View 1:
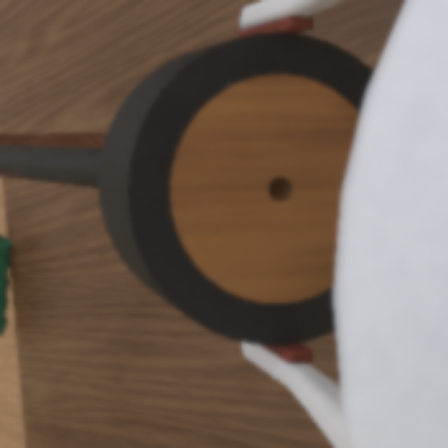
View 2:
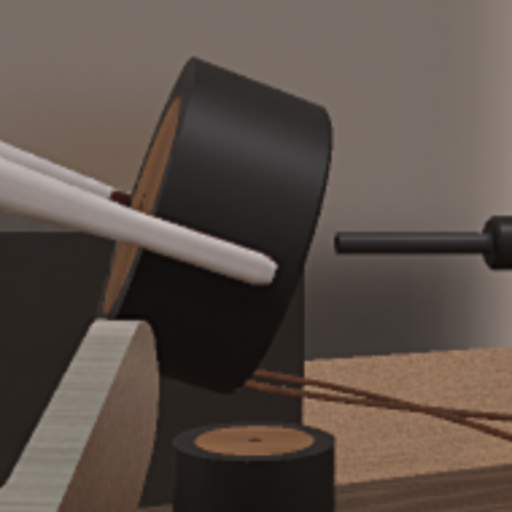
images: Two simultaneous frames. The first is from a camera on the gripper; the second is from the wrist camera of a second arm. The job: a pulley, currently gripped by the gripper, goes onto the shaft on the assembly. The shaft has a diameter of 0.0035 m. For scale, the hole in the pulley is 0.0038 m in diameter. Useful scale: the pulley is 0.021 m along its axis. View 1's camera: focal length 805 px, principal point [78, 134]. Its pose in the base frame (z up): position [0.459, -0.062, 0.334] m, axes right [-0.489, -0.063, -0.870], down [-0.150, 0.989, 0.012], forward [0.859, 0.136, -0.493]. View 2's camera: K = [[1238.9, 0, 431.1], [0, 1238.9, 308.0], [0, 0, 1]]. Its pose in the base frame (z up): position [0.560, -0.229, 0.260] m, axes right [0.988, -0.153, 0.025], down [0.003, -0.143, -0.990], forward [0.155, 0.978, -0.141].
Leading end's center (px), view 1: [227, 180]
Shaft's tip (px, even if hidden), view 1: [188, 175]
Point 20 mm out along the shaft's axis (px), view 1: [263, 181]
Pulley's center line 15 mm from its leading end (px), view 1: [263, 186]
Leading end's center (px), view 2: [274, 250]
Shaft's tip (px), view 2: [336, 243]
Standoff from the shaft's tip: 9.7 mm
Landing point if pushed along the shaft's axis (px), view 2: [336, 250]
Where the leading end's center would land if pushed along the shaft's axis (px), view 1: [193, 177]
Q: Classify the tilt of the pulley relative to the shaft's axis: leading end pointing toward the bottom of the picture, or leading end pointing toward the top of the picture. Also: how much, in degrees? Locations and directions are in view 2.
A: Down, 19 degrees
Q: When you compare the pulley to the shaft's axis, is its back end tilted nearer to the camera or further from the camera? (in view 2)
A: Nearer
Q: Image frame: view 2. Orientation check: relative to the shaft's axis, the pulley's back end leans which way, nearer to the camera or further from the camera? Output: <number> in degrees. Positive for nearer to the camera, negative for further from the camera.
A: 2
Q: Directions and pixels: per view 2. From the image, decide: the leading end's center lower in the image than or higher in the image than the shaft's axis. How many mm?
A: Lower, 1.1 mm
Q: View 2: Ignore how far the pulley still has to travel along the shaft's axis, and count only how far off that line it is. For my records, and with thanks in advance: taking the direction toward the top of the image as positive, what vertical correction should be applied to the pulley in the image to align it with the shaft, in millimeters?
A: +1.1 mm
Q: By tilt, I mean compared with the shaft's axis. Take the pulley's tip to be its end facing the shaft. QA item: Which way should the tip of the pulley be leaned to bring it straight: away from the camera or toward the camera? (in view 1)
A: The tip should be leaned 19° toward the camera.
